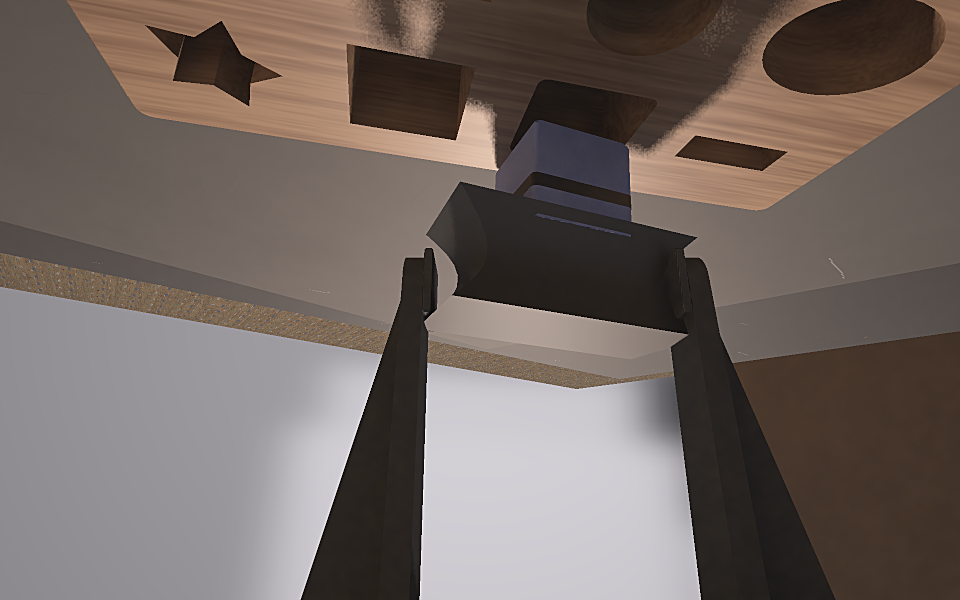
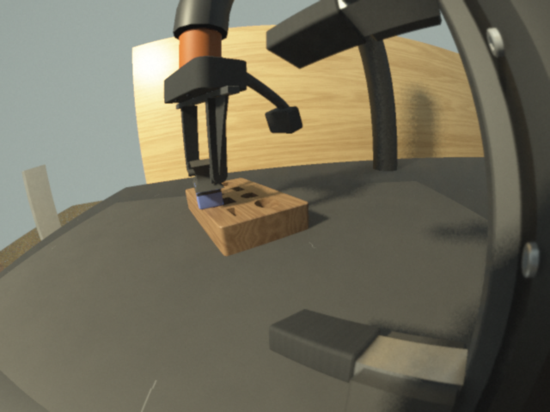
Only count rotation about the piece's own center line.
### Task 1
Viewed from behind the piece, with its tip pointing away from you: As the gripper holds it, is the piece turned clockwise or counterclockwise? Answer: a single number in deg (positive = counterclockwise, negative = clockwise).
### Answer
-20
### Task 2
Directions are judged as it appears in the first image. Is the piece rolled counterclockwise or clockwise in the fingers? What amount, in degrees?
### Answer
Clockwise, 20°
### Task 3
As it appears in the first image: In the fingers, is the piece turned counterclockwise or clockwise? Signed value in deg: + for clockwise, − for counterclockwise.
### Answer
20
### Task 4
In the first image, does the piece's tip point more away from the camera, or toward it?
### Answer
Away
